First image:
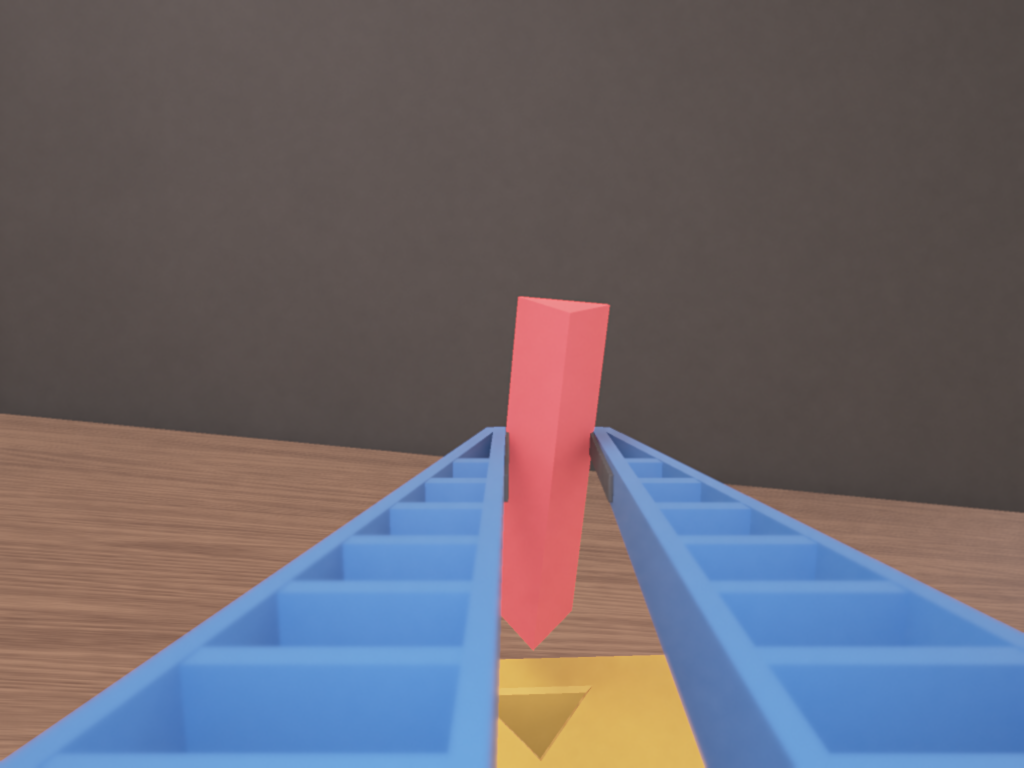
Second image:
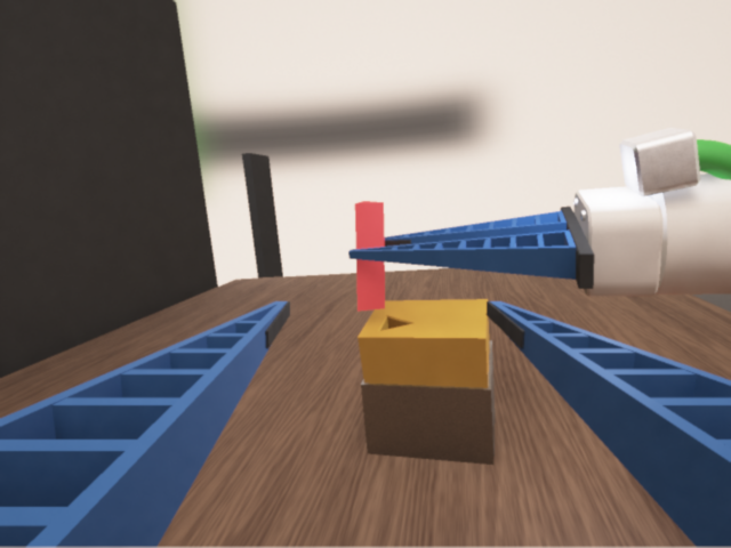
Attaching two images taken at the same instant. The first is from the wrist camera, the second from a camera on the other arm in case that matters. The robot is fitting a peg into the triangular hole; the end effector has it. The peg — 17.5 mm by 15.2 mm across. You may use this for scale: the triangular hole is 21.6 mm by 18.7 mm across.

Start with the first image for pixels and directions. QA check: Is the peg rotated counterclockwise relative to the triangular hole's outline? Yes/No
No
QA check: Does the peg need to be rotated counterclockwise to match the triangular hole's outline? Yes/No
Yes
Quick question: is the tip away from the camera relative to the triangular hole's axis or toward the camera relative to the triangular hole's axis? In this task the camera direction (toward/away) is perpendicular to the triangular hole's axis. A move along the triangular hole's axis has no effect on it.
away
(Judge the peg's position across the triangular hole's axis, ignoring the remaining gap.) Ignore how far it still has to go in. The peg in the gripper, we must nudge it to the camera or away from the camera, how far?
To the camera, 14.0 mm.
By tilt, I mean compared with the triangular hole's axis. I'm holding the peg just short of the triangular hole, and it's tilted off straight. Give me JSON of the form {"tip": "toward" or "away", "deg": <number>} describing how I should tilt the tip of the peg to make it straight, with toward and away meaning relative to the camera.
{"tip": "toward", "deg": 4}
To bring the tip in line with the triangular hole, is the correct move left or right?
right
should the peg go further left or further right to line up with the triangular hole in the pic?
further right
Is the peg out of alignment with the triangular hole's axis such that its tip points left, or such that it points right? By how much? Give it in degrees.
left, 5°
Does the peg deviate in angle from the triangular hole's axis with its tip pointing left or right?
left
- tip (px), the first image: (531, 620)
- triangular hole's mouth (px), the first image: (534, 709)
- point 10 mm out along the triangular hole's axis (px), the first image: (534, 661)
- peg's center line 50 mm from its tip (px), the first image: (556, 389)
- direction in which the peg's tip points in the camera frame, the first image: [-0.09, 0.96, 0.25]
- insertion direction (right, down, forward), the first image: [0.00, 0.99, 0.17]
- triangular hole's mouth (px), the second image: (392, 323)
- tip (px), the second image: (369, 307)
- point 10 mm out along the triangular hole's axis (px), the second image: (391, 308)
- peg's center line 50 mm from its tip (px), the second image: (368, 229)
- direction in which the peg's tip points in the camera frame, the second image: [0.02, 0.97, 0.25]
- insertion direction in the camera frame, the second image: [0.12, 0.94, 0.30]
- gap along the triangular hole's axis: 10.8 mm
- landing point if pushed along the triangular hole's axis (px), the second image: (371, 322)
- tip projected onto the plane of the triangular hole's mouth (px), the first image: (531, 668)
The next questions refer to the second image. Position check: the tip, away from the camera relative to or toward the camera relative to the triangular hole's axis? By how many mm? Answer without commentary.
away, 4.5 mm
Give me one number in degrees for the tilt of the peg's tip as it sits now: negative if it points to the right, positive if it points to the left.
+6°
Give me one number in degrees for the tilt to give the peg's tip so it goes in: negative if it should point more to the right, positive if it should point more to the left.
-6°
